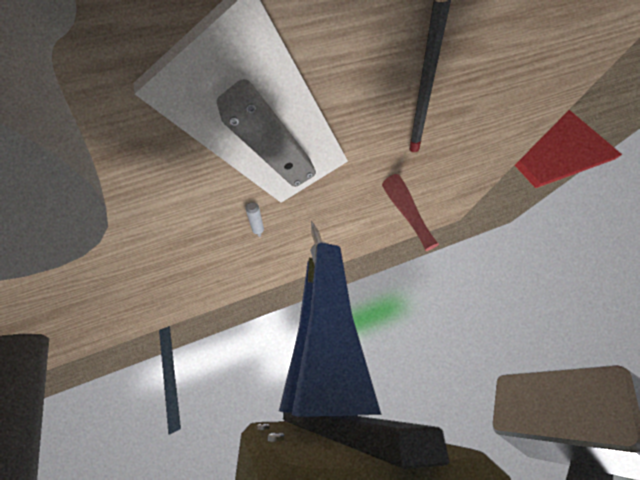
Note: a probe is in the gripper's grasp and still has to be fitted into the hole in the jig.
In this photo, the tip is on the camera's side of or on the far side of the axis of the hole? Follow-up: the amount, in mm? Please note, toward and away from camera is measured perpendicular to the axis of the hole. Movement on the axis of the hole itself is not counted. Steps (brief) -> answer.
Tip at (311, 220), hole at (288, 166)
Gap along the axis ≈ 41.9 mm
Pushed straight in, it lands at (289, 167)
Its miss has a component of 1.1 px away from the camera
Scale that way ≈ 1.1 px/mm
Offset = 1.1 / 1.1 = 1.0 mm
Answer: far side, 1.0 mm

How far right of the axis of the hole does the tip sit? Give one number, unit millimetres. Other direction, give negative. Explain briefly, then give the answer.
Tip at (311, 220), hole at (288, 166)
Gap along the axis ≈ 41.9 mm
Pushed straight in, it lands at (289, 167)
Its miss has a component of 0.3 px right
Scale that way ≈ 1.58 px/mm
Offset = 0.3 / 1.58 = 0.2 mm
Answer: 0.2

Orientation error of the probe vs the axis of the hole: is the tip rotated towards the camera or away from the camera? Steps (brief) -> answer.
If it were straight, the probe would be seen about 61° from end-on
It's seen about 69° from end-on
Its back end leans 69 - 61 = 8° away from the camera, so its tip points towards the camera
Answer: towards
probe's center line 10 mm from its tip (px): (316, 237)
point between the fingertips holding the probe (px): (323, 253)
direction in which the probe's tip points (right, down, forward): [-0.29, -0.91, 0.28]
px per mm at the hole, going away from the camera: 1.1
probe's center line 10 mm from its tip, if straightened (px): (317, 235)
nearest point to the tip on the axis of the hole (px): (310, 220)
